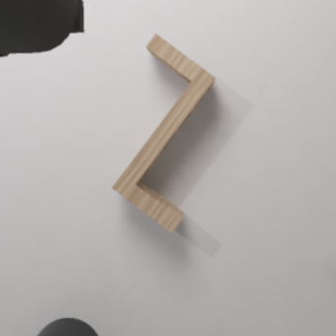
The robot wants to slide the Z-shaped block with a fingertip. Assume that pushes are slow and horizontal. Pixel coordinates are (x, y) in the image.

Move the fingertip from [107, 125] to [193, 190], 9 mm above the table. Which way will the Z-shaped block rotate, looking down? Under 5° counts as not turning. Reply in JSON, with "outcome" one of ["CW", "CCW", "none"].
{"outcome": "CCW"}
